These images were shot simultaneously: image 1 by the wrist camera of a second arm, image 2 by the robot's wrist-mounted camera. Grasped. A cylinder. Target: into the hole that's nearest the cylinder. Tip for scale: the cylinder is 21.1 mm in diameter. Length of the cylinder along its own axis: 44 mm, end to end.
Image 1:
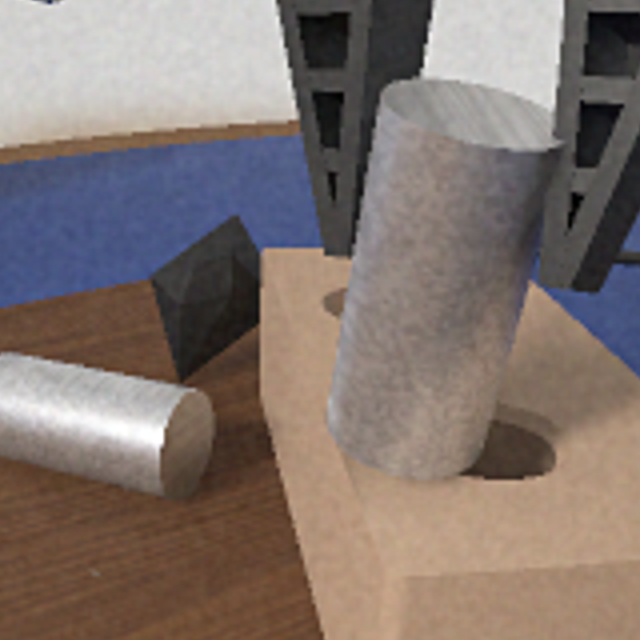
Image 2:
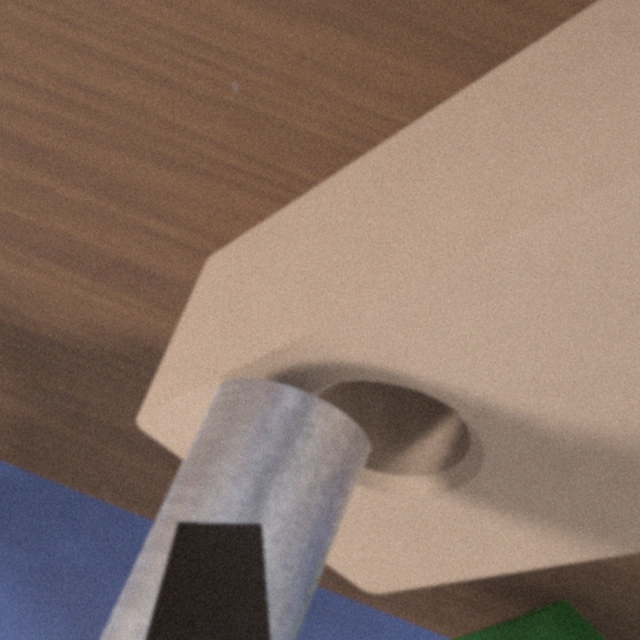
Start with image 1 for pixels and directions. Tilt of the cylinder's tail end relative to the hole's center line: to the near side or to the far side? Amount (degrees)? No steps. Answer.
11° to the near side

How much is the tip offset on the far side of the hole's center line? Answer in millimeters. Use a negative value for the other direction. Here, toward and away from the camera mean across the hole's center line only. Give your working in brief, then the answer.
Image 1: tip at x=405, y=426, hole at x=483, y=436
Image 2: tip at x=292, y=421, hole at x=385, y=442
Let g be the gap along the axis, d the offset away from image 1's camera, and s the offset to the right in image 1
s ≈ -10.6 mm
In image 1 it looks 0.1 mm out along the axis: 0.91 g + 0.42 d + 0.02 s = 0.1
In image 2 it looks -12.1 mm across the axis (right is positive): 0.86 d + 0.52 s = -12.1
Solving: g = 3.9 mm, d = -7.7 mm
=> -7.7

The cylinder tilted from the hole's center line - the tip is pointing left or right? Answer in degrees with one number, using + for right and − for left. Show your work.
Tip at x=405, y=426
30 mm back along its center line: x=451, y=222
If it were straight, that would be at x=423, y=202
The difference has a component of 31.1 px right
At about 8.5 px/mm, that's 31.1 / 8.5 = 3.7 mm
Its tail end leans asin(3.7 / 30) = 7° that way, so its tip points left
=> -7
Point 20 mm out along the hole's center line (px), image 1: x=499, y=300
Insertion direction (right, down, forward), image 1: [-0.06, 0.88, 0.47]
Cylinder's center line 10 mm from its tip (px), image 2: x=262, y=489
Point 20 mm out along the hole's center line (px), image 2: x=350, y=573
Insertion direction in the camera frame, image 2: [0.32, -0.80, 0.50]
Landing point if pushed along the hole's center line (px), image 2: x=299, y=398
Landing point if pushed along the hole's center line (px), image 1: x=403, y=452

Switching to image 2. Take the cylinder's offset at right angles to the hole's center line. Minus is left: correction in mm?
12.3 mm

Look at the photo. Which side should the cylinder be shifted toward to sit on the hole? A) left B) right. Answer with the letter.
B
